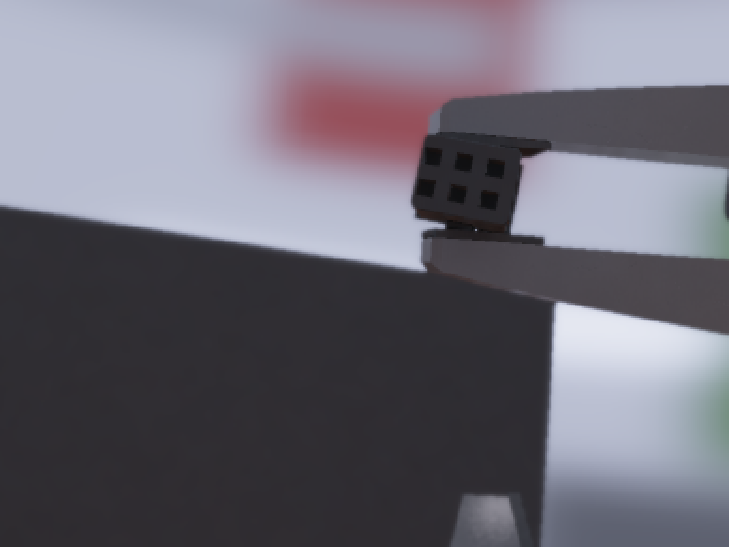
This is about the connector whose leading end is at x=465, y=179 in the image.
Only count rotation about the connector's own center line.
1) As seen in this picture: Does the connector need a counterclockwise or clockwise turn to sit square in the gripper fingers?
Counterclockwise
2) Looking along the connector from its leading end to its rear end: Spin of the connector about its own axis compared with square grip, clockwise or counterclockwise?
Clockwise
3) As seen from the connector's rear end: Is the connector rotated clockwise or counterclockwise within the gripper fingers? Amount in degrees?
7.6 deg counterclockwise
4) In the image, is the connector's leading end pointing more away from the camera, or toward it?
Toward
